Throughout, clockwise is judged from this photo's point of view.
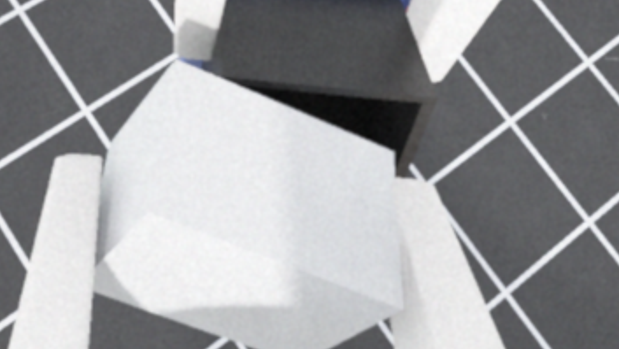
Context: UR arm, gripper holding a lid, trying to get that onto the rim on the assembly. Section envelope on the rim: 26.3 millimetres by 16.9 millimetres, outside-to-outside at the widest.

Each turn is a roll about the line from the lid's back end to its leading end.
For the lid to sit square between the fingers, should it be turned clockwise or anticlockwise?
anticlockwise
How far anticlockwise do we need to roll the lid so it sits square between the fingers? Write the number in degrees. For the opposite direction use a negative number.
19.3
